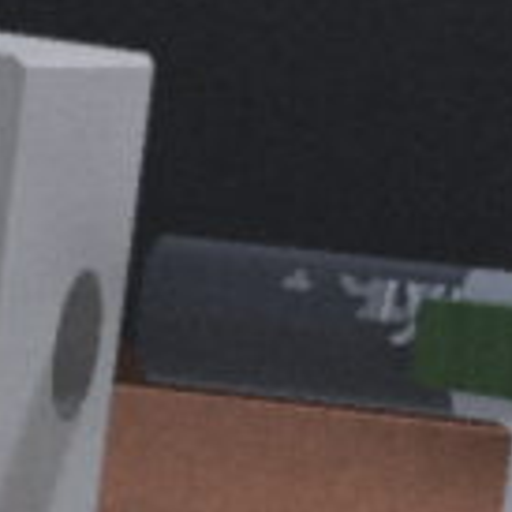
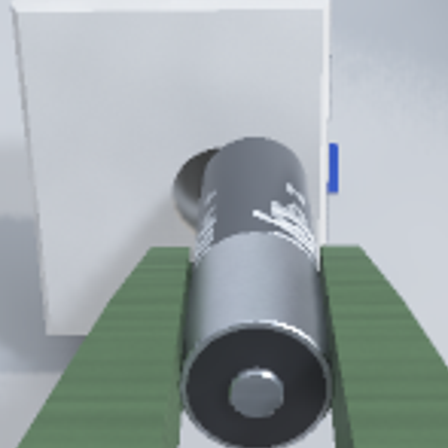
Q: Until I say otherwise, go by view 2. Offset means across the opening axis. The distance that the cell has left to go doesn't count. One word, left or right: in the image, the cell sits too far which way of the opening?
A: right
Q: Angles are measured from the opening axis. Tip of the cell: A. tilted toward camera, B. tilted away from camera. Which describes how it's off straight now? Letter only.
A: B
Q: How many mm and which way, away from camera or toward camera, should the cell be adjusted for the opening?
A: 6 mm away from the camera.
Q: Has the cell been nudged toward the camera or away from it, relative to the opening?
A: Toward it
